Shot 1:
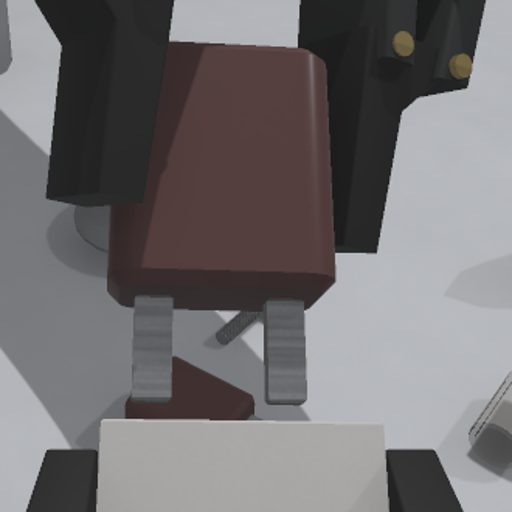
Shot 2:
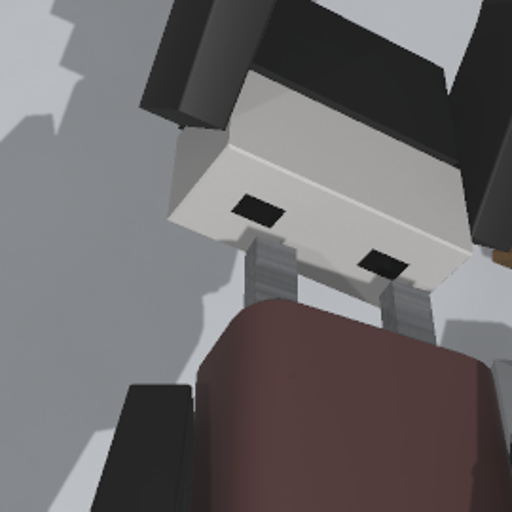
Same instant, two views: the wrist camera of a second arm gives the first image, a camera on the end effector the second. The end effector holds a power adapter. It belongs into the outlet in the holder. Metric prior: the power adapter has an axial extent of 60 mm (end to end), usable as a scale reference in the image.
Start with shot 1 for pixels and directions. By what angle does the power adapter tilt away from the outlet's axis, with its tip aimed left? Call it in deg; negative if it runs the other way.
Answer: 0
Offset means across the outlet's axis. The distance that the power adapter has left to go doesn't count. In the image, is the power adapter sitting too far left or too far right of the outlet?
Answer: Left
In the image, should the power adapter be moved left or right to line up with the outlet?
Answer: Right
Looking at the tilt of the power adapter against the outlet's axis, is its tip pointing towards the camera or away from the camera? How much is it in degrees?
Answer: away, 2°
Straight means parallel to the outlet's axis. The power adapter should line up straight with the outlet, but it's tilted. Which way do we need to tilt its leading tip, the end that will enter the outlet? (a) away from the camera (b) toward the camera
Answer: b
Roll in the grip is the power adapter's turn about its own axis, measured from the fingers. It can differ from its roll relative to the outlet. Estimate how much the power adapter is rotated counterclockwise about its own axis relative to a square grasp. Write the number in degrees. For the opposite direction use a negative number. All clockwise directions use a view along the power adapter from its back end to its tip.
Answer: -26
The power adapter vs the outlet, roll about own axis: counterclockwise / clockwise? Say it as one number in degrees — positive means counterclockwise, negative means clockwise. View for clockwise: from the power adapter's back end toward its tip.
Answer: 6
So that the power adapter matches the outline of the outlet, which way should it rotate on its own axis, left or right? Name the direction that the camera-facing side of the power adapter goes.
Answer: left
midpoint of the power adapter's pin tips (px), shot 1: (218, 403)
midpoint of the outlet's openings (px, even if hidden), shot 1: (239, 427)
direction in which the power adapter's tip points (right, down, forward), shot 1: [-0.01, 0.94, -0.34]
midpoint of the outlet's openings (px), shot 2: (322, 238)
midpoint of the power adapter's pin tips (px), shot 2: (338, 270)
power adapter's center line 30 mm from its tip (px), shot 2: (350, 453)
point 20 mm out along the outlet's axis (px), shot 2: (324, 351)
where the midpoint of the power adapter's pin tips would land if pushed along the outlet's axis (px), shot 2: (337, 250)
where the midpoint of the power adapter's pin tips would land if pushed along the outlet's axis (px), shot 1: (218, 427)
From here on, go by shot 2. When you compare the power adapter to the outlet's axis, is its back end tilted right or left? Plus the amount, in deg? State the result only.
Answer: right, 1°
